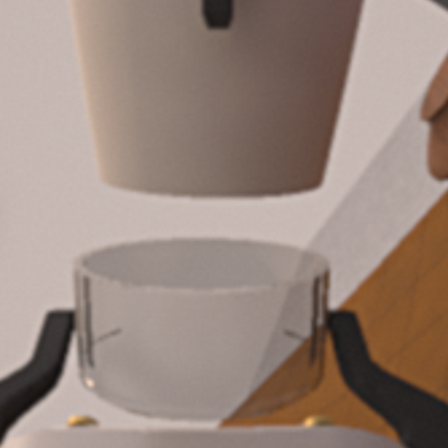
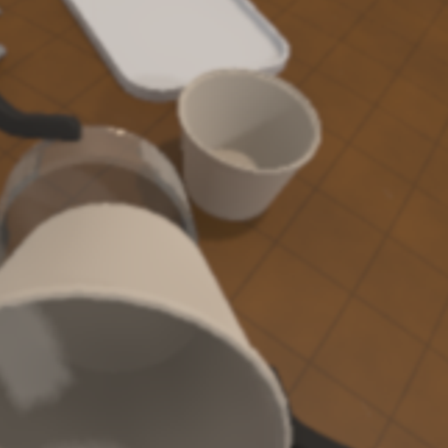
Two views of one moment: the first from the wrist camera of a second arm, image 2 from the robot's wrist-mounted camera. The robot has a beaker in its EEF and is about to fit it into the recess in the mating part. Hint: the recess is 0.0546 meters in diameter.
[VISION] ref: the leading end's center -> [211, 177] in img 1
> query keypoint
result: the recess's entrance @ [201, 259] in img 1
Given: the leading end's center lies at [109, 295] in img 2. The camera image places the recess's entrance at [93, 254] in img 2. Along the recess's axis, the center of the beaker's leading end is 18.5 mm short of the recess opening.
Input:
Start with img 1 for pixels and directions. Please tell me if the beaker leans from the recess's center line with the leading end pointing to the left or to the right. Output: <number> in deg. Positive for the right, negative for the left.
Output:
-1
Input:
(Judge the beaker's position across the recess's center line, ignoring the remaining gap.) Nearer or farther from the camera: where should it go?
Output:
nearer
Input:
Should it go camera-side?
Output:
Yes.
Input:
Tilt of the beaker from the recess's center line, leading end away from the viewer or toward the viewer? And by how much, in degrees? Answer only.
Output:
Away, 5°
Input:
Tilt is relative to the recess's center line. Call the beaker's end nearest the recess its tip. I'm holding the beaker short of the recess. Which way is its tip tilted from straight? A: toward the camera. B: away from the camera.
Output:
B
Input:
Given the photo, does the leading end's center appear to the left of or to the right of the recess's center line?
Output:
Right
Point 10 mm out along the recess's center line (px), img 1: [201, 216]
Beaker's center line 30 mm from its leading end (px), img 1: [214, 47]
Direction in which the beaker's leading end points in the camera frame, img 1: [-0.03, 0.98, 0.19]
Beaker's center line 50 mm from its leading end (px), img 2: [93, 437]
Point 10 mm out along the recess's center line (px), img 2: [92, 272]
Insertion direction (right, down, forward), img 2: [-0.03, -0.47, 0.88]
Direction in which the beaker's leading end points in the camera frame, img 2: [0.05, -0.48, 0.87]
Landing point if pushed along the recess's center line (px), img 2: [108, 260]
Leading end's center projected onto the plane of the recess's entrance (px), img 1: [210, 255]
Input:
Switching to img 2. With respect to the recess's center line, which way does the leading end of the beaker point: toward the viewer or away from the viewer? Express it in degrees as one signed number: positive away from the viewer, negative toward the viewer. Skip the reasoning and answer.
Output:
-1
